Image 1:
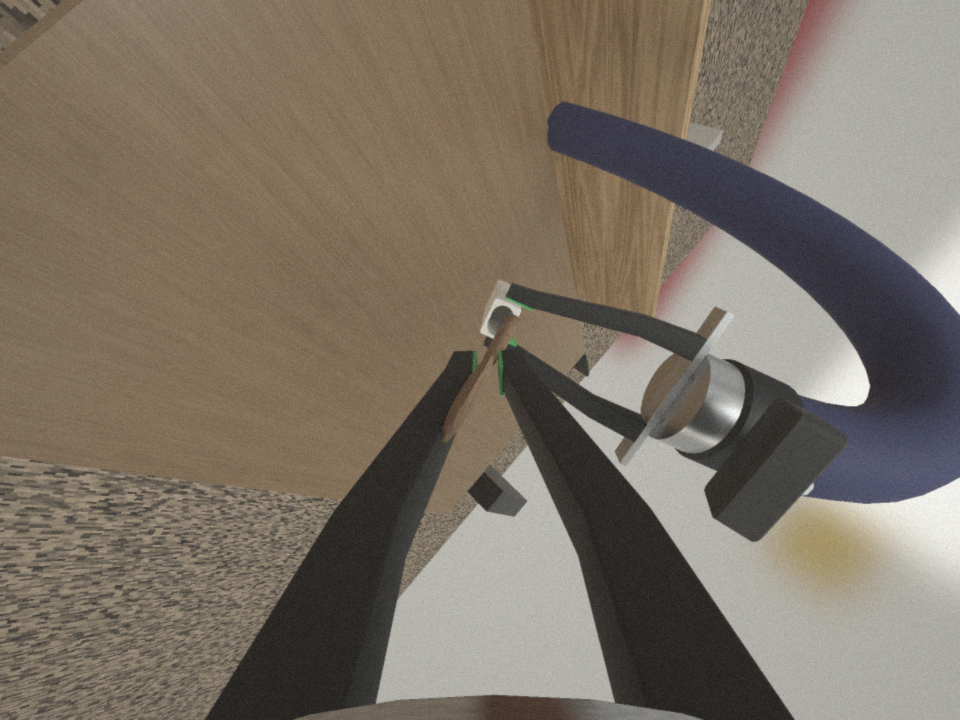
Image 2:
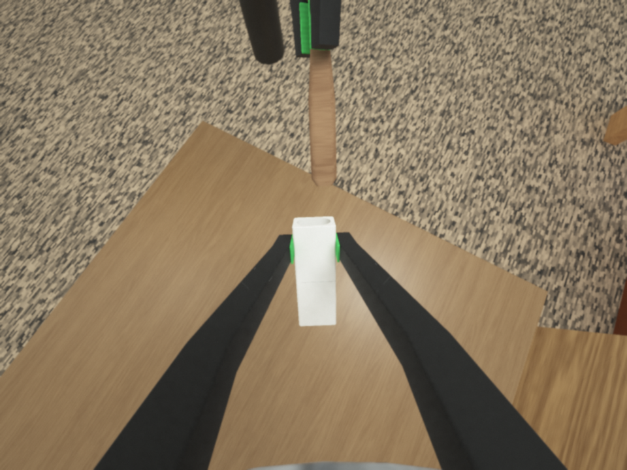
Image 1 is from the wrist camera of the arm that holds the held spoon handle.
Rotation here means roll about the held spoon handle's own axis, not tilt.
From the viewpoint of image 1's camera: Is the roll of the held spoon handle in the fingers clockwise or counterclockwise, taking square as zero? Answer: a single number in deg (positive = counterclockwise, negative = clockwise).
-30
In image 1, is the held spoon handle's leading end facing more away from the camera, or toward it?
Away
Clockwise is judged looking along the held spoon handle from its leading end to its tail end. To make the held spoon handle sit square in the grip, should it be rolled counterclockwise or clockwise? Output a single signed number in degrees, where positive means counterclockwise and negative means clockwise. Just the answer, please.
-30
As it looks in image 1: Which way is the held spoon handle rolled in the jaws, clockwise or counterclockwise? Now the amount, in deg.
30 degrees clockwise
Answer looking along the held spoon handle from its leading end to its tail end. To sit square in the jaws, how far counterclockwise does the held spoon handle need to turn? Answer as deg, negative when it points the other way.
-30
